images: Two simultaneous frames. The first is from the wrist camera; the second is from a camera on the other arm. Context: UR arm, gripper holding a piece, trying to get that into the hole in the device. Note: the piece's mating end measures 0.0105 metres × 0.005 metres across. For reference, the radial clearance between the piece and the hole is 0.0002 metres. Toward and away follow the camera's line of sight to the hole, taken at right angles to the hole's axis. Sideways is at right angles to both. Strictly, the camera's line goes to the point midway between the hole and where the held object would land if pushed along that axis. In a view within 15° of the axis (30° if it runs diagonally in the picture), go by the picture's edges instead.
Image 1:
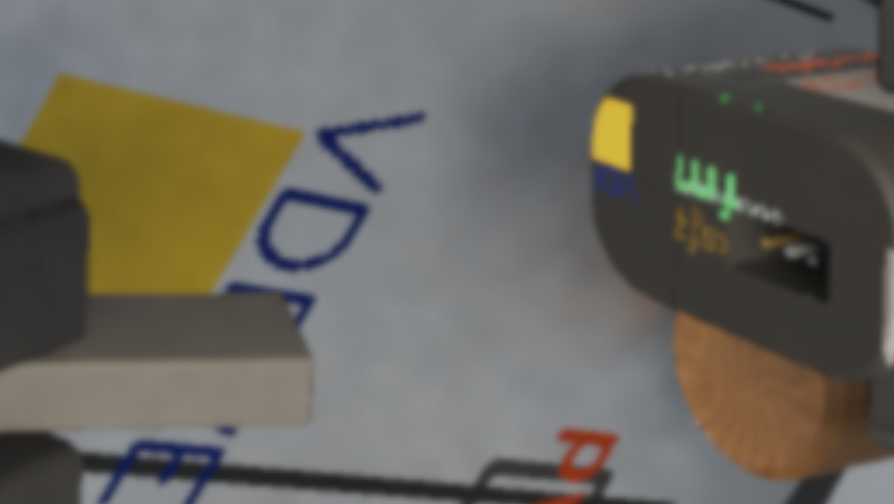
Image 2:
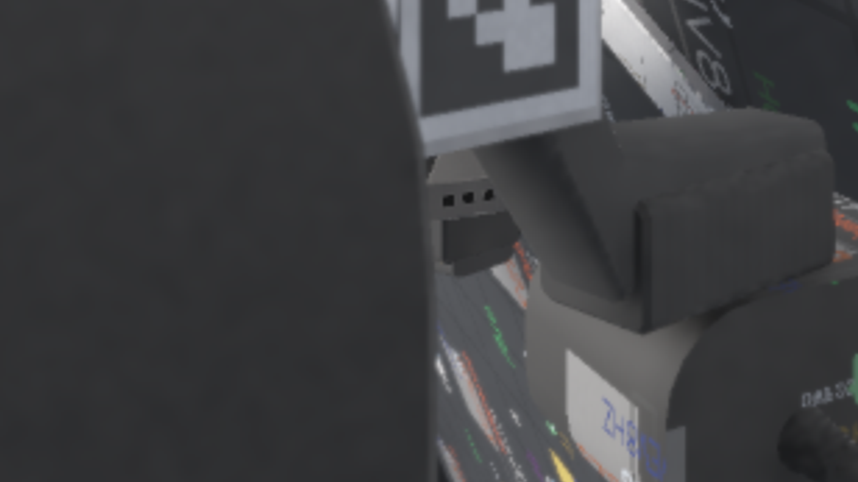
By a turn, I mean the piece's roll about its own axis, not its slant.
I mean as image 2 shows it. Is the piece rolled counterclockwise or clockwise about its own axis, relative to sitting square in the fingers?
counterclockwise
